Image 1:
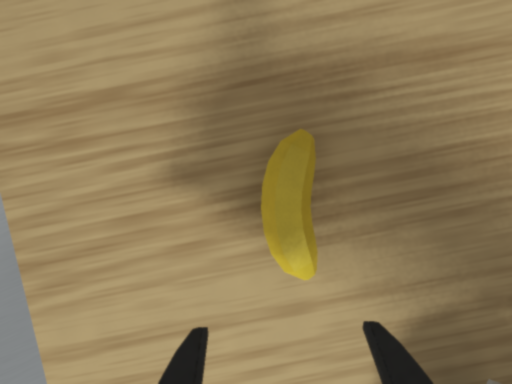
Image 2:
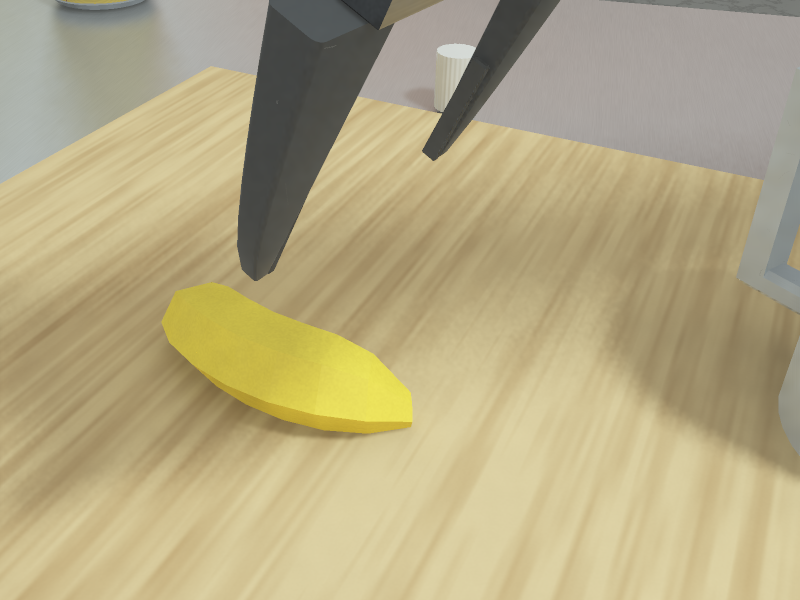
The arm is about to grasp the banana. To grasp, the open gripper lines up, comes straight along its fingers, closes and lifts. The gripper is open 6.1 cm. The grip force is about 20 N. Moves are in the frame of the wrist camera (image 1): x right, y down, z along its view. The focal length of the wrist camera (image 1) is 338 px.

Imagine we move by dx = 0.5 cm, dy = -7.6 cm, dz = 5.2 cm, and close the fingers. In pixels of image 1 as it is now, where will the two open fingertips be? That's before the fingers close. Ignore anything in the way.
(231, 152) and (342, 148)

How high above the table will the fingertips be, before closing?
2.4 cm

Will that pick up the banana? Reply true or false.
false
